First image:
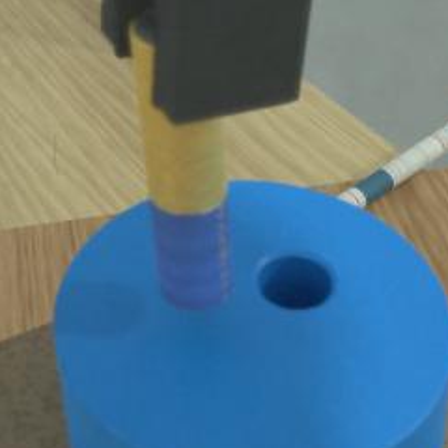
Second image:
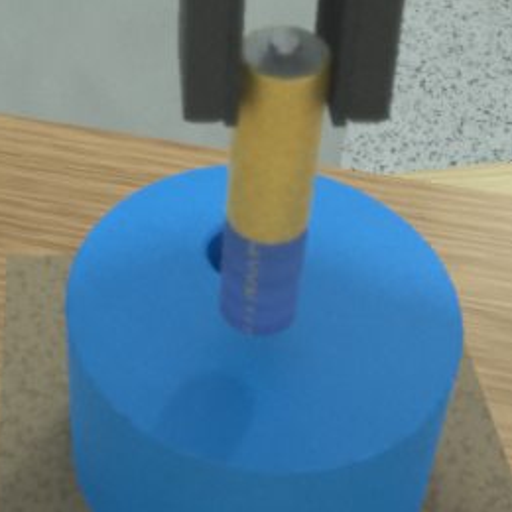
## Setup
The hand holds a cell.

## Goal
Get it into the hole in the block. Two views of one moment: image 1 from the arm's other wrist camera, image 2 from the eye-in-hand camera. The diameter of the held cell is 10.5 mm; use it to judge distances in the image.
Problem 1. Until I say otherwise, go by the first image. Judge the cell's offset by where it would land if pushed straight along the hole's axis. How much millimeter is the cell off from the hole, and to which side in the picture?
14.0 mm to the left

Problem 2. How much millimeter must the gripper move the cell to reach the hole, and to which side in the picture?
14.0 mm to the right

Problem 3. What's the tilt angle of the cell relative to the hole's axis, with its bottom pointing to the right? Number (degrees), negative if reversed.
1

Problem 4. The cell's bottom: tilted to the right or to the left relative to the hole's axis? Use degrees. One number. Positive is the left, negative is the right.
-1

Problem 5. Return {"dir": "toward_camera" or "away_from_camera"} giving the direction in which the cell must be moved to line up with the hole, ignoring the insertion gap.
{"dir": "away_from_camera"}

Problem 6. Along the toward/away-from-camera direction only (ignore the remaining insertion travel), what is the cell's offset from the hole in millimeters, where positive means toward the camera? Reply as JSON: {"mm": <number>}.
{"mm": 7.4}
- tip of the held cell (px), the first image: (195,285)
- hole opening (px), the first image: (294,278)
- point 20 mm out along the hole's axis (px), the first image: (295,174)
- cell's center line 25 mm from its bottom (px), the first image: (183,147)
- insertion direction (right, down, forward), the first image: [0.11, 0.85, 0.52]
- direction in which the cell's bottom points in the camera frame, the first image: [0.13, 0.84, 0.52]
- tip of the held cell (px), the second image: (257,306)
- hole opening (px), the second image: (242,250)
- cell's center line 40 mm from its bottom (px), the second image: (281,78)
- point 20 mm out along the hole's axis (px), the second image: (251,149)
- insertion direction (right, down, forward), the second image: [0.00, 0.81, 0.58]
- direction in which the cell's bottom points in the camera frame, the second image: [0.00, 0.80, 0.61]
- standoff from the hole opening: 5.8 mm
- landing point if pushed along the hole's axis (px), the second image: (254,334)
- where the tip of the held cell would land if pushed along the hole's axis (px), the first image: (197,314)
